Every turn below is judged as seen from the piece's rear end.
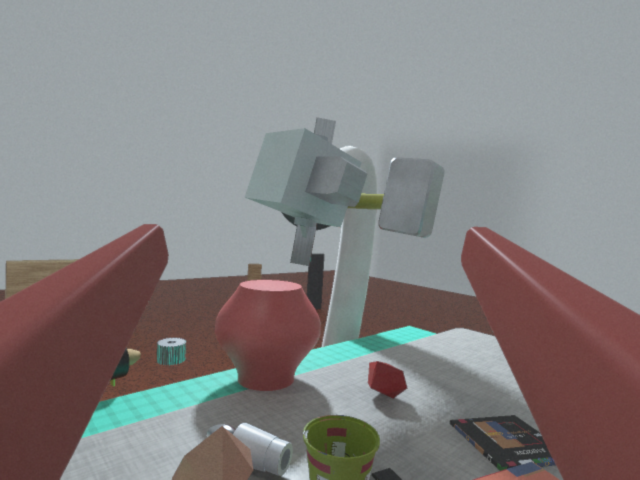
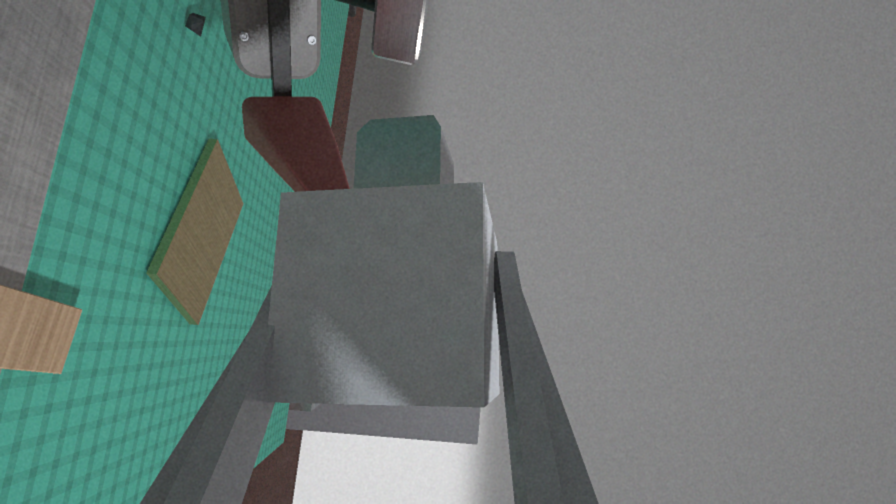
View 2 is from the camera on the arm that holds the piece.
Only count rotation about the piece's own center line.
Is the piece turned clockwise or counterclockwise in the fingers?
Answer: Counterclockwise

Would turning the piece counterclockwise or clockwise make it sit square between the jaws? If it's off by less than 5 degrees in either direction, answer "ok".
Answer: Clockwise
